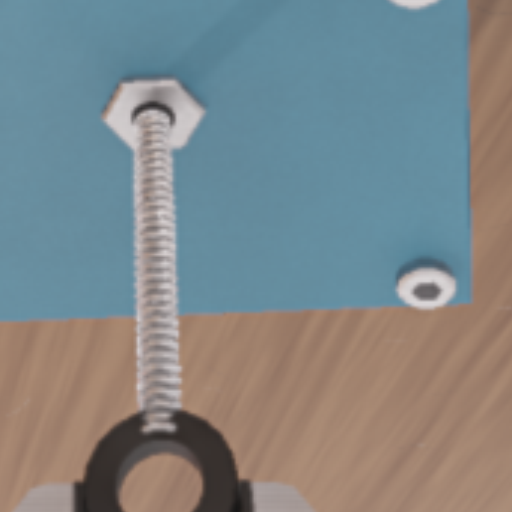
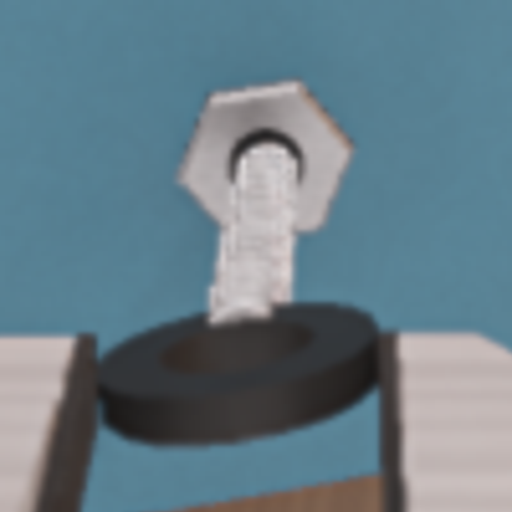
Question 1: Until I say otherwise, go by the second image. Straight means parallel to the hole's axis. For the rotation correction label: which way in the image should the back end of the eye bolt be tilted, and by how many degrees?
Right, 3°
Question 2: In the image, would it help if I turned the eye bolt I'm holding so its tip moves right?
No
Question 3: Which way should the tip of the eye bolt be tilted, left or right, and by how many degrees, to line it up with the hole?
Left, 3 degrees
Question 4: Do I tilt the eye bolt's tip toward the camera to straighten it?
Yes.
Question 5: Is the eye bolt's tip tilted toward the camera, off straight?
No.
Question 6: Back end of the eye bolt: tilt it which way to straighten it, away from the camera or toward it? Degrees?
Away from the camera, 6°
